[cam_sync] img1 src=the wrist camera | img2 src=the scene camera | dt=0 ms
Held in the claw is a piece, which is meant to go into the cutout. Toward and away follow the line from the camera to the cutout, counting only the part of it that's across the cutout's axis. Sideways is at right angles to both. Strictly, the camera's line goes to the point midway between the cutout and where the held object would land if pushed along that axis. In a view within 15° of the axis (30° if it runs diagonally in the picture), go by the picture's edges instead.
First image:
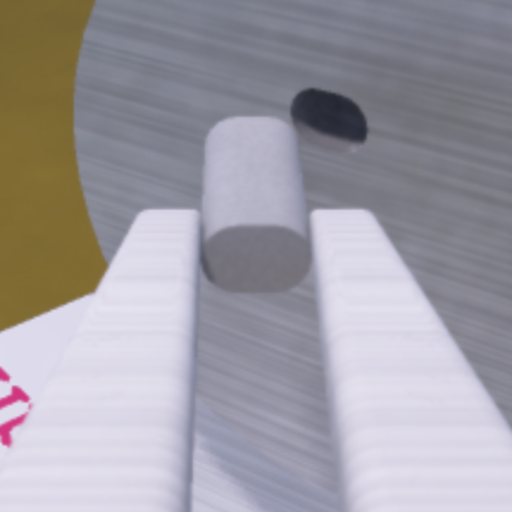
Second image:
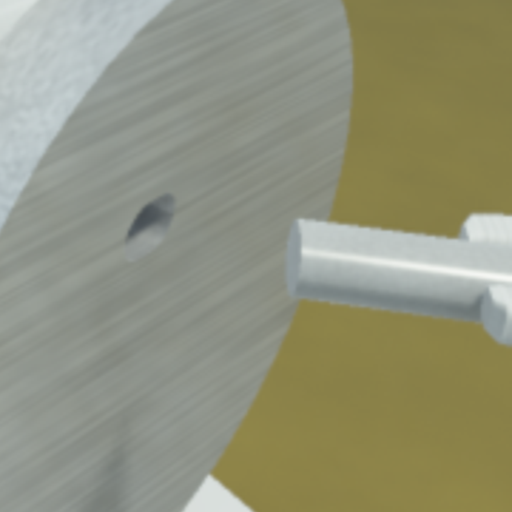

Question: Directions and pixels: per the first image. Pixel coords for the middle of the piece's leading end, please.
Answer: x=251, y=147
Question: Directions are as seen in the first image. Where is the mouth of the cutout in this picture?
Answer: x=328, y=121
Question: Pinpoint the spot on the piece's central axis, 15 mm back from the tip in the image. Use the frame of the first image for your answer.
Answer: x=253, y=203
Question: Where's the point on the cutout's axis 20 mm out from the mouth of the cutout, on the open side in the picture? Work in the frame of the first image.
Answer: x=255, y=180
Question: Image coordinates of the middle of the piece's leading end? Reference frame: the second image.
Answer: x=293, y=257
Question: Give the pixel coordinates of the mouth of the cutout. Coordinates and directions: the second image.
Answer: x=149, y=227
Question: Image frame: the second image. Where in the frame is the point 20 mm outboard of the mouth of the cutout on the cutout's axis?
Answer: x=283, y=288
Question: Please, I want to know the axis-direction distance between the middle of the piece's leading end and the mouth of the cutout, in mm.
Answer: 20.4
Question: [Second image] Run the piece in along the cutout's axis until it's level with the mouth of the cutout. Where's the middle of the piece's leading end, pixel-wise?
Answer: x=156, y=196
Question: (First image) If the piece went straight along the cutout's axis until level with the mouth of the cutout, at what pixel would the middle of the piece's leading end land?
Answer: x=327, y=89
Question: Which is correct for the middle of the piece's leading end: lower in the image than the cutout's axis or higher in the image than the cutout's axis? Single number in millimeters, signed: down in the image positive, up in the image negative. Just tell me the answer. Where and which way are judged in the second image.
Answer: -4.2
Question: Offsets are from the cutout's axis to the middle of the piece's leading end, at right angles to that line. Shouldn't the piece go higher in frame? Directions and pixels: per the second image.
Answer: No
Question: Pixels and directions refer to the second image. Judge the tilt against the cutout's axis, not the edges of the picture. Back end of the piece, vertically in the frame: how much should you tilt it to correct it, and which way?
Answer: 17°, down
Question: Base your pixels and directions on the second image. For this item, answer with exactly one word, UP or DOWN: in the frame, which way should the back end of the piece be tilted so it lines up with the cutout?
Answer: DOWN
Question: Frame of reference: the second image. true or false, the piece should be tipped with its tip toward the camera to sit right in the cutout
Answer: false
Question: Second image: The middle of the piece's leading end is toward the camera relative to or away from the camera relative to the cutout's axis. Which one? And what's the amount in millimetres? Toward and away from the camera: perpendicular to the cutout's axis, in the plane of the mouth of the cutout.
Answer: 2.6 mm toward
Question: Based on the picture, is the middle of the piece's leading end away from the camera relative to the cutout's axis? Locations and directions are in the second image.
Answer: no
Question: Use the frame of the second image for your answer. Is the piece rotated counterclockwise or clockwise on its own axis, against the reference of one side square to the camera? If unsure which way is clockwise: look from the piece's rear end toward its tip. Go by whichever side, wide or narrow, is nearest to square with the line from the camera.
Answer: counterclockwise
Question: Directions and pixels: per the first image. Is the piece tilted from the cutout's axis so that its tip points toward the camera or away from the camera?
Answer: away
